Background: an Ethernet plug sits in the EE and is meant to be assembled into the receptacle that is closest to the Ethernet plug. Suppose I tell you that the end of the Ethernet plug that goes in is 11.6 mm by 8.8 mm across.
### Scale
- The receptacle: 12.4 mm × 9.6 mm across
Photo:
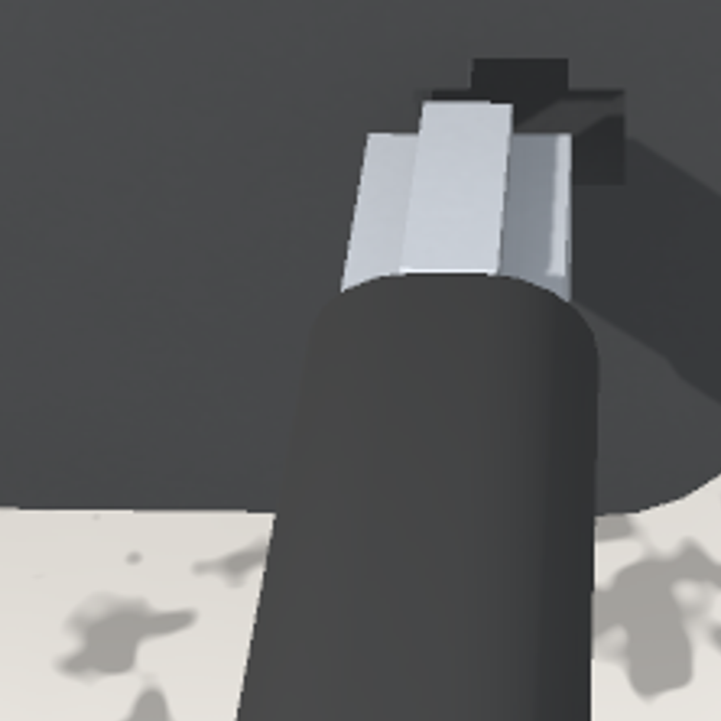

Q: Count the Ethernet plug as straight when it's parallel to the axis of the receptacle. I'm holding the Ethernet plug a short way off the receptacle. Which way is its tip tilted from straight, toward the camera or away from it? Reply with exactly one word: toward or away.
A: away
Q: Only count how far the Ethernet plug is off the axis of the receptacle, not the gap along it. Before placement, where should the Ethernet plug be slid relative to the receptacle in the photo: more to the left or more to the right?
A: It should be slid more to the right.
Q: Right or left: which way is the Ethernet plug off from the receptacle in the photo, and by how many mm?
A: Left, 2.7 mm
